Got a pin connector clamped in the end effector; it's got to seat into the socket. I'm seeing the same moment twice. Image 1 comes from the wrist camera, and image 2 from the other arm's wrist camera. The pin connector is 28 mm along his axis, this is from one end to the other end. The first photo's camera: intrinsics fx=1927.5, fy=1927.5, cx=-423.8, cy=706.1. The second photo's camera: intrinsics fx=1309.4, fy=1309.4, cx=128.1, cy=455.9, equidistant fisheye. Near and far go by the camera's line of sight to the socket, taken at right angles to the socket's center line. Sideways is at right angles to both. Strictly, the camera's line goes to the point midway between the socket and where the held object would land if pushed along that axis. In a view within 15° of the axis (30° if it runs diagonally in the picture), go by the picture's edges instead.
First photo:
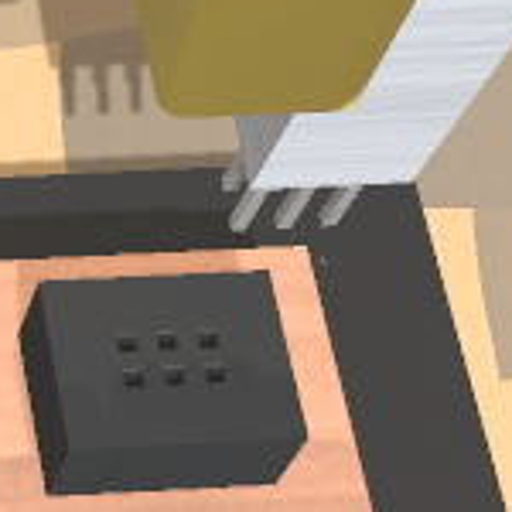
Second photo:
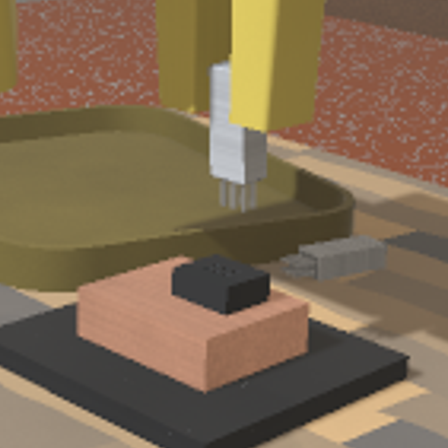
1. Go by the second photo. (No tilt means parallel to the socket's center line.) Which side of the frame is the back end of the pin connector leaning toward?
Left
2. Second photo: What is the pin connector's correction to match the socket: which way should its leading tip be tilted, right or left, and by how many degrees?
Left, 2.5 degrees
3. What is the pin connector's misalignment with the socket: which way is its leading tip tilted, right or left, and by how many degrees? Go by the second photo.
Right, 2.5 degrees
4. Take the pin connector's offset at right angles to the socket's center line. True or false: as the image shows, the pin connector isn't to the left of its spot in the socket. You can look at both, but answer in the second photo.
True
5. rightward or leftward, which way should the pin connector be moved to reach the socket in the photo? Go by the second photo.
leftward
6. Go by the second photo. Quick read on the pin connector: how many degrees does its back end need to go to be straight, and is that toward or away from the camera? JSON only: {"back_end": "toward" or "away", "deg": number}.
{"back_end": "away", "deg": 2.8}
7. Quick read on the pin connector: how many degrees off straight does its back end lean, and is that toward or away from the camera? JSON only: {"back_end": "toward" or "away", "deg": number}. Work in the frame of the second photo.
{"back_end": "toward", "deg": 2.8}
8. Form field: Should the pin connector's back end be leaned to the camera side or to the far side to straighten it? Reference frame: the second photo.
The back end should be leaned 2.8° to the far side.
